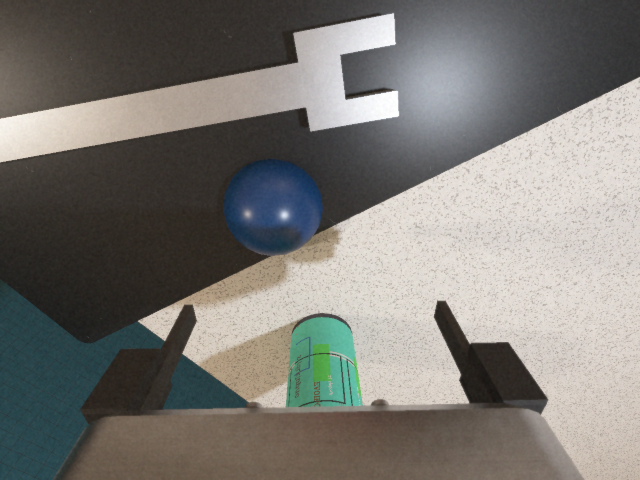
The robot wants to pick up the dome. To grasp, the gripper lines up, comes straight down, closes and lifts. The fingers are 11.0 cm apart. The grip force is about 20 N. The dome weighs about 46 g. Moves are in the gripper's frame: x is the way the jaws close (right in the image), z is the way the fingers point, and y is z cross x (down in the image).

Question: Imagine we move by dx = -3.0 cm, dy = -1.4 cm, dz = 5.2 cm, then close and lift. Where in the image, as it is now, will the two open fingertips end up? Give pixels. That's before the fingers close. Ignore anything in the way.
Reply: (166, 232) and (357, 230)

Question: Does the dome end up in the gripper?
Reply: No.
